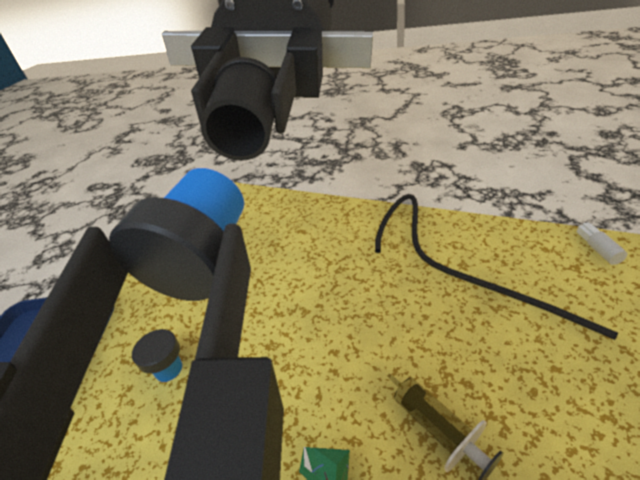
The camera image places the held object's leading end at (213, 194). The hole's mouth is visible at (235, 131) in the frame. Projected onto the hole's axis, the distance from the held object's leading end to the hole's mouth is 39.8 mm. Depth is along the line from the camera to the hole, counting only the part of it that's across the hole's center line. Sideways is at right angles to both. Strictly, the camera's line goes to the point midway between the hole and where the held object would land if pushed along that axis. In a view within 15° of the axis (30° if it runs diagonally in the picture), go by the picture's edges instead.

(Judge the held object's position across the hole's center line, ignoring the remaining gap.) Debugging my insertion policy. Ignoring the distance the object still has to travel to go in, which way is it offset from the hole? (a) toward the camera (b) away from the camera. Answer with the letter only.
a
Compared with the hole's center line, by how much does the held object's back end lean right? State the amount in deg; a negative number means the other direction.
-12
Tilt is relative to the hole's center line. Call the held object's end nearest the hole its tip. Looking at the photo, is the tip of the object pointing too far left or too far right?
It's pointing too far right.
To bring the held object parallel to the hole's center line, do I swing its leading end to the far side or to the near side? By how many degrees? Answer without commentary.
far side, 6°
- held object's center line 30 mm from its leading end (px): (163, 267)
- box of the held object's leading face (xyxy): [183, 167, 244, 218]
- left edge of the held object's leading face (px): (183, 179)
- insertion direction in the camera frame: [0.02, -0.73, 0.69]
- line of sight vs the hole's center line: 34°
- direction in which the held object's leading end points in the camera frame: [0.25, -0.71, 0.66]
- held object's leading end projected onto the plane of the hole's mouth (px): (235, 126)
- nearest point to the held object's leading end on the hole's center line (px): (213, 200)
